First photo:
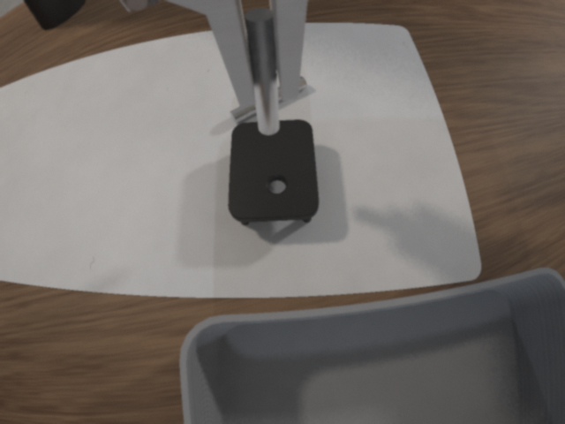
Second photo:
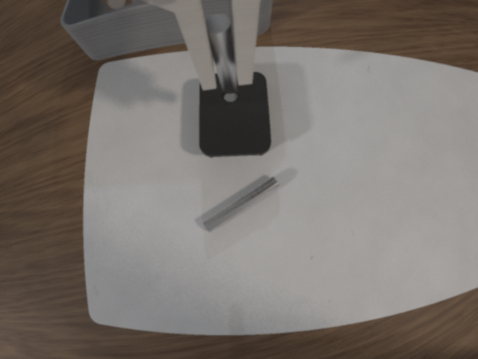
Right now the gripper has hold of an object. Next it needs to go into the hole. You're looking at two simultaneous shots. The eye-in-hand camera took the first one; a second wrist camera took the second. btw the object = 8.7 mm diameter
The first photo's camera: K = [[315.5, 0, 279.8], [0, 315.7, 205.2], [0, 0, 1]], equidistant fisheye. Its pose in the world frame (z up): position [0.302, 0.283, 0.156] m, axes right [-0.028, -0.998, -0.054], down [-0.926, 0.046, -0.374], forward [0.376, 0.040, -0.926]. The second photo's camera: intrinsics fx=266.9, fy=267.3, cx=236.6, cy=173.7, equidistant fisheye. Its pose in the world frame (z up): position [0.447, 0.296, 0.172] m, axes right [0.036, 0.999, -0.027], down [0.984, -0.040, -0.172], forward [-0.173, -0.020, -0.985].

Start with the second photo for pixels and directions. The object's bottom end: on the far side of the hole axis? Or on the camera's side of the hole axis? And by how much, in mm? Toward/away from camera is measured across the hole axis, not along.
11.2 mm to the camera's side

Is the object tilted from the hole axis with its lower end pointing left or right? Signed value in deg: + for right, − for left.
2

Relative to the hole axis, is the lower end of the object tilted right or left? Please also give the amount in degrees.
2° right

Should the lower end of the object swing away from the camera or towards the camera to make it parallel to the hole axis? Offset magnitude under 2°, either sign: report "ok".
towards

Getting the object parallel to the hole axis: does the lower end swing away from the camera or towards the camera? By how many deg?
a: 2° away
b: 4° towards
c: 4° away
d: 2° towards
b

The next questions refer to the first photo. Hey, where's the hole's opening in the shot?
(276, 184)

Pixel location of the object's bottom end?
(268, 126)

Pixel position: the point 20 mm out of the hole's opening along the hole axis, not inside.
(273, 163)

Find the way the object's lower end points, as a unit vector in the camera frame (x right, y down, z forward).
[0.03, 0.44, 0.90]

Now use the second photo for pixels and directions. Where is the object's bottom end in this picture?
(229, 86)

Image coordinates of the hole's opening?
(230, 94)

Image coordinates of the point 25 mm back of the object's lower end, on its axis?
(225, 62)

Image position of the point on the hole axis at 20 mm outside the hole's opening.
(228, 79)

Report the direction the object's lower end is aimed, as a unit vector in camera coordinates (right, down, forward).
[0.05, 0.10, 0.99]

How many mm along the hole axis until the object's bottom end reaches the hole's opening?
31.7 mm

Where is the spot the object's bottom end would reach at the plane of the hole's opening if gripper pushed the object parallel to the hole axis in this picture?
(232, 110)

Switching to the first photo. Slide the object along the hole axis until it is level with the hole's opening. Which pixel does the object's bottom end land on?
(274, 164)

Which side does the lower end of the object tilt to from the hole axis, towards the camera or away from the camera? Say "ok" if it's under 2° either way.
towards

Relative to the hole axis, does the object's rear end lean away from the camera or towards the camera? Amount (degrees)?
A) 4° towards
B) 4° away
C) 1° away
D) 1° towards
B

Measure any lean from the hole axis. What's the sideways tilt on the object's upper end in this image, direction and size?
Right, 2°
